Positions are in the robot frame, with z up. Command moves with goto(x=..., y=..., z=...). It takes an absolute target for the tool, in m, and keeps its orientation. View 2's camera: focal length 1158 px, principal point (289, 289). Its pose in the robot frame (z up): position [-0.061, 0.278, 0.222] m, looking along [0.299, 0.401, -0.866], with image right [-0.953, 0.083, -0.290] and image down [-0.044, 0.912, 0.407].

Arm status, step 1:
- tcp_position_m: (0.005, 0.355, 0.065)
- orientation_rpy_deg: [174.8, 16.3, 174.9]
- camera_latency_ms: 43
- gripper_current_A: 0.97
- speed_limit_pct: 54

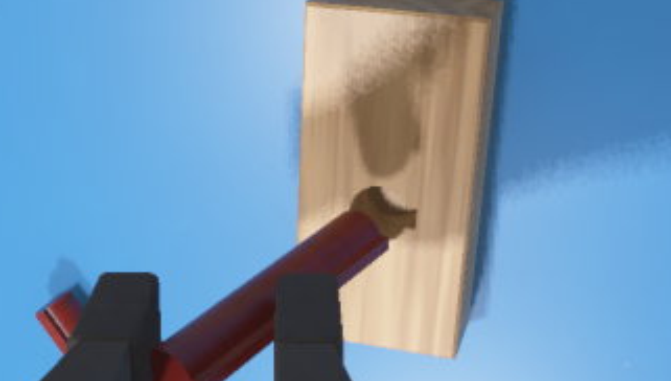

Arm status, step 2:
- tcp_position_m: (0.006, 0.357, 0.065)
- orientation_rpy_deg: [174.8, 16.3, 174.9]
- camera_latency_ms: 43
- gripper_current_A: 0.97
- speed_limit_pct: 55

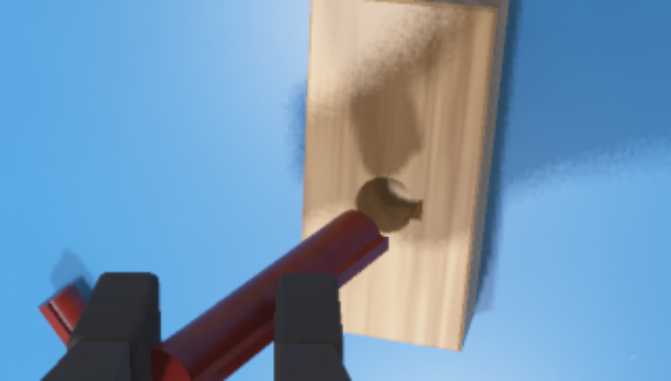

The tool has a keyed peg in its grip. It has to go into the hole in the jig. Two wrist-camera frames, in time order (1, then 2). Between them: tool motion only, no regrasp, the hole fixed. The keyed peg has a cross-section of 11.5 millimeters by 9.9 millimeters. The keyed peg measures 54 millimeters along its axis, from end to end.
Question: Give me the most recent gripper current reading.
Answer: 0.97 A
